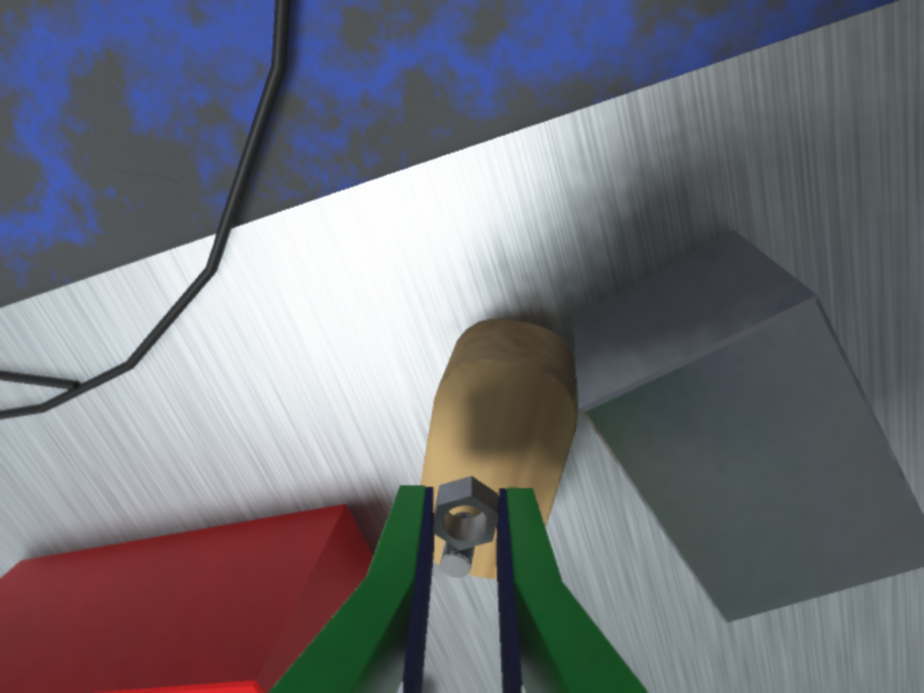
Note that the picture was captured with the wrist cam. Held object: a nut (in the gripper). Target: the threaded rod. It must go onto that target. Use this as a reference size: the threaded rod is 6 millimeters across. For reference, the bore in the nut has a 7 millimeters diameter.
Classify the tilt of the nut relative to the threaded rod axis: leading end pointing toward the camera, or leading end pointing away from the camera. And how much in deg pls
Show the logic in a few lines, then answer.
If it were straight, the nut would be seen about 42° from end-on
It's seen about 40° from end-on
Its tail end leans 42 - 40 = 2° toward the camera, so its leading end points away from the camera
Answer: Away, 2°

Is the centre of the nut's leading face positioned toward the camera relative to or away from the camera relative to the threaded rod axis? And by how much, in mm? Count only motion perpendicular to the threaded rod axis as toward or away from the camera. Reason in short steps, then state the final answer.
Leading end at (465, 501), threaded rod at (455, 567)
Gap along the axis ≈ 3.5 mm
Pushed straight on, it lands at (469, 487)
Its miss has a component of 80.4 px toward the camera
Scale that way ≈ 4.25 px/mm
Offset = 80.4 / 4.25 = 18.9 mm
Answer: Toward, 18.9 mm

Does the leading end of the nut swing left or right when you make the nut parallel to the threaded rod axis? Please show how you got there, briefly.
Leading end at (465, 501)
10 mm back along its center line: (465, 547)
If it were straight, that would be at (455, 547)
The difference has a component of 9.2 px right
At about 6.85 px/mm, that's 9.2 / 6.85 = 1.3 mm
Its tail end leans asin(1.3 / 10) = 7° that way, so its leading end points left
Answer: Right
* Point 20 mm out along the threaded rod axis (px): (432, 670)
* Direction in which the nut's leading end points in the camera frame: [0.02, -0.41, 0.91]
